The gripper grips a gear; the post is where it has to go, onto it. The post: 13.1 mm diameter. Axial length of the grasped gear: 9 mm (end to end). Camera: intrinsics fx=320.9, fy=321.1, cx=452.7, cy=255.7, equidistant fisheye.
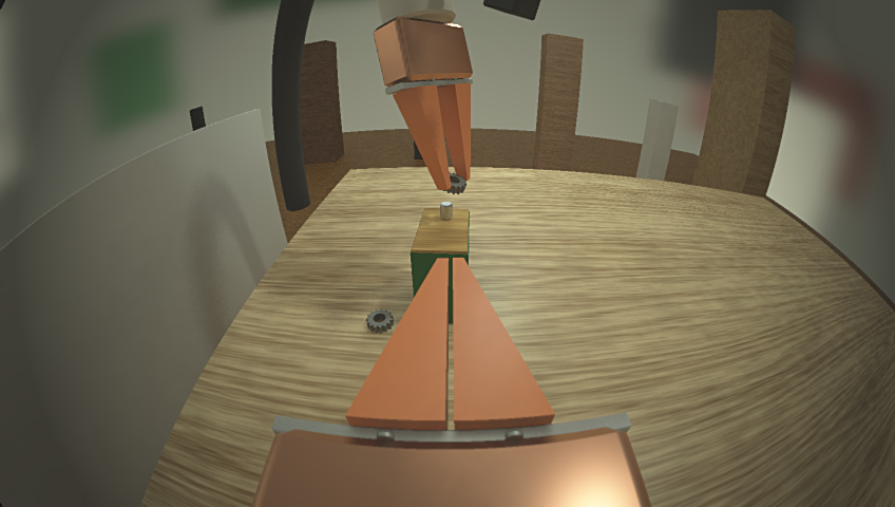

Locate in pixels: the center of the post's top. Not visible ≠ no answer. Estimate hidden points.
(446, 203)

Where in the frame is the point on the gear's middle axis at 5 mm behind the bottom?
(452, 182)

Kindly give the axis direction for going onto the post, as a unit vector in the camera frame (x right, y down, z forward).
[-0.01, 0.84, 0.54]

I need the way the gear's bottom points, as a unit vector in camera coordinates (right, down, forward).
[-0.26, 0.68, 0.68]

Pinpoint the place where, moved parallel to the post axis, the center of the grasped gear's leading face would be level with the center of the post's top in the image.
(451, 201)

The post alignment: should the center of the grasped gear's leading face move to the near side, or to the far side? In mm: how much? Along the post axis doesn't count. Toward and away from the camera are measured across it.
Can't tell exactly from this view: probably between 12.0 mm to the near side and 0.0 mm. A closer look or another angle would help.

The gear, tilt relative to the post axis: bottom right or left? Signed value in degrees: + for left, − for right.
15

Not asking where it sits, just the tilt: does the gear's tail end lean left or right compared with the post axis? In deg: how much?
15° right

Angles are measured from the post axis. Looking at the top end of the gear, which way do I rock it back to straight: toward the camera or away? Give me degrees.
Away from the camera, 12°

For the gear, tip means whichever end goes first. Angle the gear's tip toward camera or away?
toward
